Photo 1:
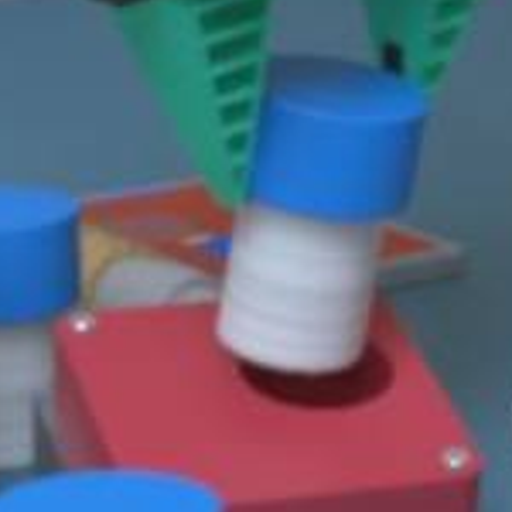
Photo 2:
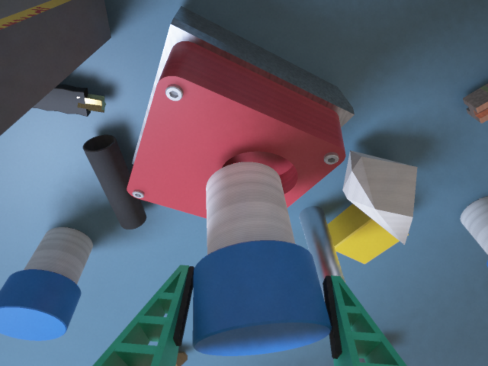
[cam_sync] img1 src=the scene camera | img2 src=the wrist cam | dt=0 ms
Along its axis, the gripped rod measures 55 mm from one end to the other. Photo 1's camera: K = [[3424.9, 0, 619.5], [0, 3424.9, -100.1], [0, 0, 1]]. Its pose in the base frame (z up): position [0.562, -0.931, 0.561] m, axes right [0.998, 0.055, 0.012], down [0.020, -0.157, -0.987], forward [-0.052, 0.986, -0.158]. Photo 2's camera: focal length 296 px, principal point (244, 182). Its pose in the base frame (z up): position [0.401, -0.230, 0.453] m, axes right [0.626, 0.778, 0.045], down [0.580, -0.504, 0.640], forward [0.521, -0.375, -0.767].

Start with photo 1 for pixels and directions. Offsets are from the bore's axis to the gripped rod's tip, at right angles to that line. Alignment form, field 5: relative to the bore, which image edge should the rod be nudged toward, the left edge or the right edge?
Right edge
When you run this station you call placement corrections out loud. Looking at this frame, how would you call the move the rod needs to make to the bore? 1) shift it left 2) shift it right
2
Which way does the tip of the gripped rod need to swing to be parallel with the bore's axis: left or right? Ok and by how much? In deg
5° right
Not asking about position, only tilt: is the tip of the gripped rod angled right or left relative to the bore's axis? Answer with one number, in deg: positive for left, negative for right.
5
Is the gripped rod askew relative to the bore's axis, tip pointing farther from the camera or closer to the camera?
Closer
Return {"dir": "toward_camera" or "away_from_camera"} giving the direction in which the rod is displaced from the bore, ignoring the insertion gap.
{"dir": "toward_camera"}
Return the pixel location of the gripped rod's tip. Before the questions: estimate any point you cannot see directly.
(288, 345)
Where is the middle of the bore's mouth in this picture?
(316, 368)
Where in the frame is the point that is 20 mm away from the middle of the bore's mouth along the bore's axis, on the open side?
(324, 281)
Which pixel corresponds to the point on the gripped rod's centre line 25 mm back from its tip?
(309, 229)
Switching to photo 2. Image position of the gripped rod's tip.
(243, 185)
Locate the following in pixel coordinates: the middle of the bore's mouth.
(258, 177)
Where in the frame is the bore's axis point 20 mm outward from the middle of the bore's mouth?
(256, 220)
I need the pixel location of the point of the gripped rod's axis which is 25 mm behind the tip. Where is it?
(250, 242)
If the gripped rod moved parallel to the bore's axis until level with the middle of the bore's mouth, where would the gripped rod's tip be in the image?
(244, 173)
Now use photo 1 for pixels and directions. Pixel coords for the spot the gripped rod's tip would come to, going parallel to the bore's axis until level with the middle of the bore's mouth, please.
(286, 371)
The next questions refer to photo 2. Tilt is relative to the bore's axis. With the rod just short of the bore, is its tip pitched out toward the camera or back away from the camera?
Back away from the camera
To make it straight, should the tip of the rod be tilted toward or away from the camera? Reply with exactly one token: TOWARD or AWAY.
TOWARD
